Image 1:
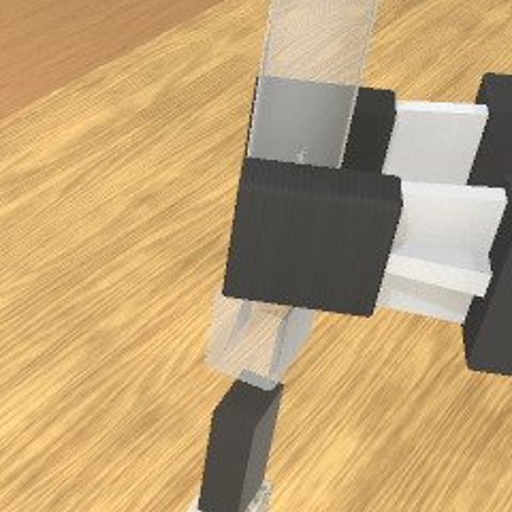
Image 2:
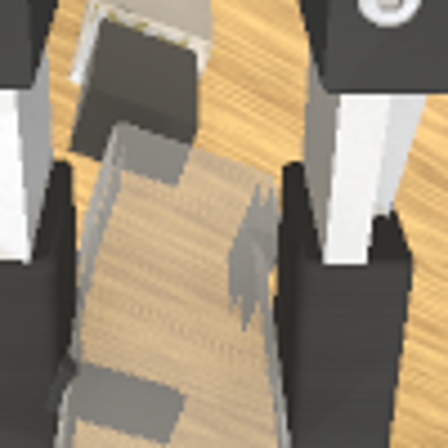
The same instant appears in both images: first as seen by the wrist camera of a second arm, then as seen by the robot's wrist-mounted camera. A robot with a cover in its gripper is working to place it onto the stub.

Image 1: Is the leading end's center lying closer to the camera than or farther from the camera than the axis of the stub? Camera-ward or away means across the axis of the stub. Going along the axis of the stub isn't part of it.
Closer
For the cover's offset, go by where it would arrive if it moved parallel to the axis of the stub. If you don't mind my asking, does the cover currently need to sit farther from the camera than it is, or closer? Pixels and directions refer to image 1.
farther
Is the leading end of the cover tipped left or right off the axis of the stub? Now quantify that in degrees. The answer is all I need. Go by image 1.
0 degrees
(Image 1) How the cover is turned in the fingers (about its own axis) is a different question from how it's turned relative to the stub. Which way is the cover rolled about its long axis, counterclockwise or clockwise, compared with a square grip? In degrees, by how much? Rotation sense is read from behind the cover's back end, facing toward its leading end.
19 degrees clockwise
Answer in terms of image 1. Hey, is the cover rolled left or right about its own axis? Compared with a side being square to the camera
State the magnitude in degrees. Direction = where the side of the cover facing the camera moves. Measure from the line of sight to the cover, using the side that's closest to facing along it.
17 degrees left
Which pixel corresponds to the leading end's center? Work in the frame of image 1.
(257, 349)
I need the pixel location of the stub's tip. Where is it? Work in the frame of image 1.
(249, 397)
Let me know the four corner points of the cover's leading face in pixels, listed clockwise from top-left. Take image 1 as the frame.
(245, 310), (310, 334), (271, 393), (202, 366)
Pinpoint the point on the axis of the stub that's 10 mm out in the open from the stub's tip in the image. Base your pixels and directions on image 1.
(255, 365)
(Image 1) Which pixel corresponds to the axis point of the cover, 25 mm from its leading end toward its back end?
(275, 255)
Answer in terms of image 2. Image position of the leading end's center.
(178, 198)
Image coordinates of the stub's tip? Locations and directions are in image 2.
(133, 138)
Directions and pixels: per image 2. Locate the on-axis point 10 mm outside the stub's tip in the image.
(131, 164)
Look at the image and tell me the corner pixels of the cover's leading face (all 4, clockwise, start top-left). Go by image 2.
(116, 119), (276, 174), (234, 271), (82, 221)
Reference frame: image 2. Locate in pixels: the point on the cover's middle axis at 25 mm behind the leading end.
(177, 286)
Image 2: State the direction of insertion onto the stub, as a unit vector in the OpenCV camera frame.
[-0.01, -0.57, 0.82]
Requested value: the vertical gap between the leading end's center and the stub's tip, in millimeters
20
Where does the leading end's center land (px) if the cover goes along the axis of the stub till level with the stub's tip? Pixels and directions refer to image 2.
(178, 141)
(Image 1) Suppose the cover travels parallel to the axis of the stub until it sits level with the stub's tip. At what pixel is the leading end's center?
(245, 416)
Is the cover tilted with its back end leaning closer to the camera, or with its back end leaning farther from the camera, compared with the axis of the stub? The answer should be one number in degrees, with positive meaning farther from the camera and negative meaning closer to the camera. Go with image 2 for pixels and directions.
0
